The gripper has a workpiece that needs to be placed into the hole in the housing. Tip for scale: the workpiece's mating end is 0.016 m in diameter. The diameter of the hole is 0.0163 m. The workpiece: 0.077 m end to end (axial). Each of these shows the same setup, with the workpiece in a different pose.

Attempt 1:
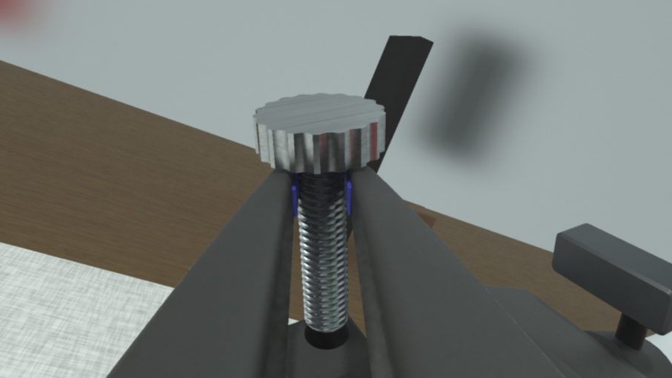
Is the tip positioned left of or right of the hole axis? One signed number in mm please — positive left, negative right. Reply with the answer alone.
0.0

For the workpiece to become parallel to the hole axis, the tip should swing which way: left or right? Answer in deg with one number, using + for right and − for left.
0
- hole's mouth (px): (326, 332)

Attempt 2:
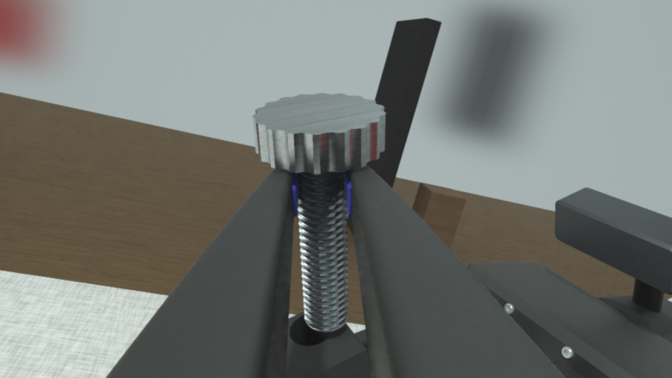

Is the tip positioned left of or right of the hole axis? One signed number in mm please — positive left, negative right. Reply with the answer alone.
-6.0

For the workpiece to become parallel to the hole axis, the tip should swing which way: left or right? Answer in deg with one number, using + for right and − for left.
8
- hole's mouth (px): (311, 328)

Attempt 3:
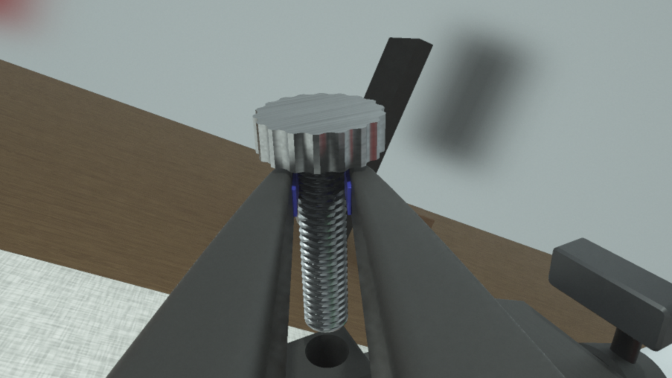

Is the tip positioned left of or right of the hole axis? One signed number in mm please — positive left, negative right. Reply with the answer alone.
0.0

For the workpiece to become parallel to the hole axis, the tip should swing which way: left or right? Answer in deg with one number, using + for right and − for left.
0
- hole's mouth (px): (327, 350)

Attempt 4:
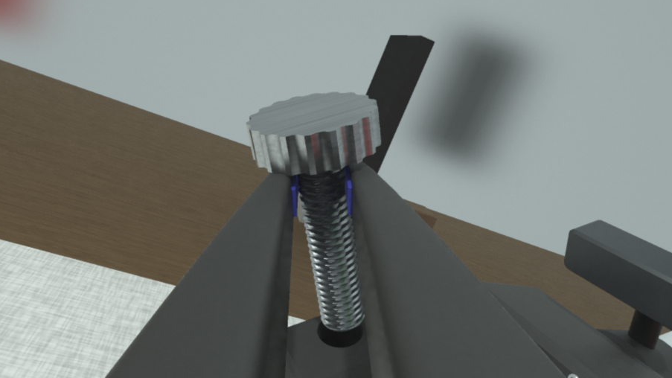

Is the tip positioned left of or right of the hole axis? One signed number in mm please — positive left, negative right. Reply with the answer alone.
-1.1

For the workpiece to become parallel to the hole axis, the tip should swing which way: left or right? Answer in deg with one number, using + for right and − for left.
-6
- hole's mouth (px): (340, 330)

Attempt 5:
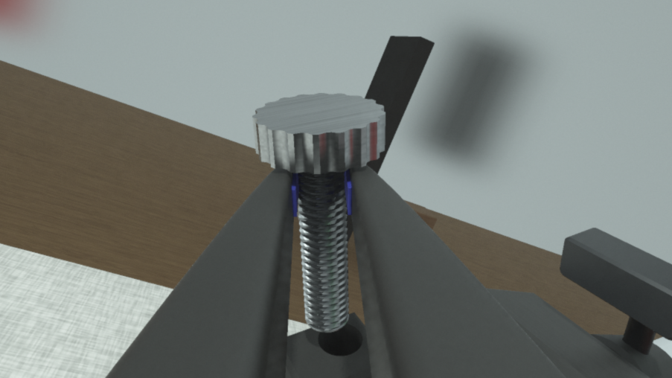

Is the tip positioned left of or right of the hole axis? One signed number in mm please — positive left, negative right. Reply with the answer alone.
4.5

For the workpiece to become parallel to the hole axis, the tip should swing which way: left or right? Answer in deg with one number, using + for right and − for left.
0
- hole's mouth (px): (340, 338)

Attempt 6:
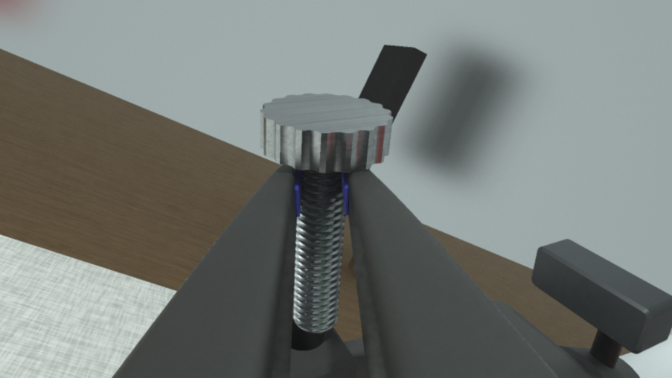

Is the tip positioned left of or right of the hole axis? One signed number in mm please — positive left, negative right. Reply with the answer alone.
-4.1

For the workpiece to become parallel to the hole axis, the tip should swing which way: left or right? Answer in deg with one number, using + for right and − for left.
1
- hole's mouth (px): (303, 333)
